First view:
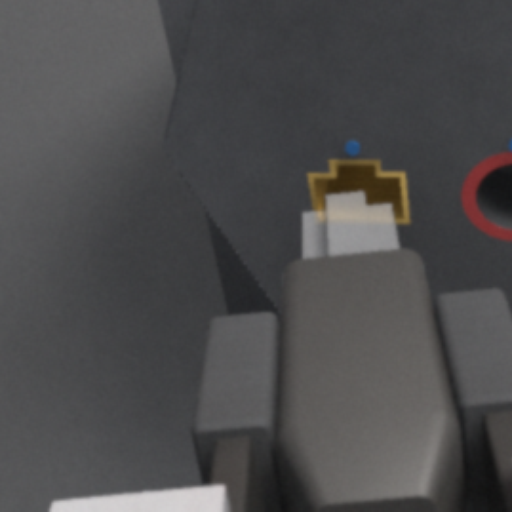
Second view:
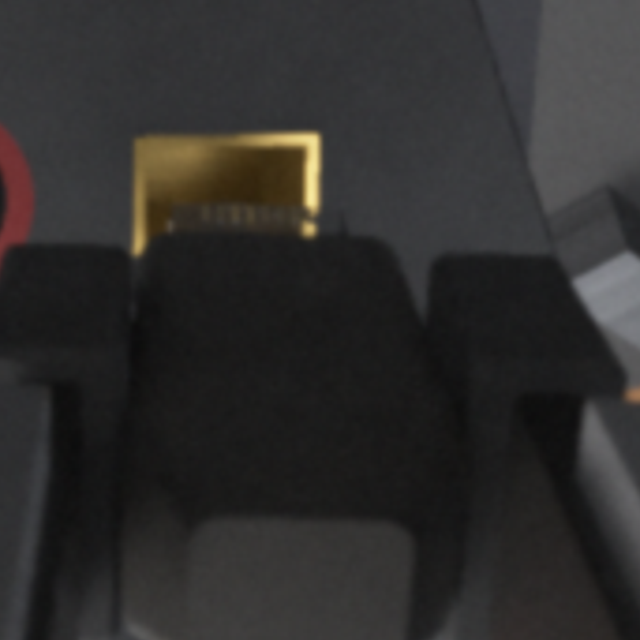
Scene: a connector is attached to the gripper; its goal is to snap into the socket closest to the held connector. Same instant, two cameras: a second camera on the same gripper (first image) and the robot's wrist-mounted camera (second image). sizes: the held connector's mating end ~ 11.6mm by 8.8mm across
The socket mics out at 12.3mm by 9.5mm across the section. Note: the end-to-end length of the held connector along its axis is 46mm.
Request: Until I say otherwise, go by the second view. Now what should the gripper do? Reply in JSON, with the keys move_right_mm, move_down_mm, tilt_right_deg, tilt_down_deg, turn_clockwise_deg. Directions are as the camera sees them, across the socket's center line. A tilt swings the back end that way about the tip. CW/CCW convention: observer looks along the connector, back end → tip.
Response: {"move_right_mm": -0.1, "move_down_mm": -1.9, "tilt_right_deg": 10, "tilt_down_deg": -6, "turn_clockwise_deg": 0}
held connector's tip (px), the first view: [349, 228]
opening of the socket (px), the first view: [358, 198]
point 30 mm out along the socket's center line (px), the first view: [329, 362]
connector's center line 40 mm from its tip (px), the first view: [372, 477]
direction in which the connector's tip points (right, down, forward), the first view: [0.00, -0.36, 0.93]
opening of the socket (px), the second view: [225, 194]
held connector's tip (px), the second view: [253, 249]
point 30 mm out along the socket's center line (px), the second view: [335, 305]
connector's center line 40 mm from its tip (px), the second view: [289, 533]
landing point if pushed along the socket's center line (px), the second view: [226, 219]
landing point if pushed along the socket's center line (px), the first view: [356, 187]
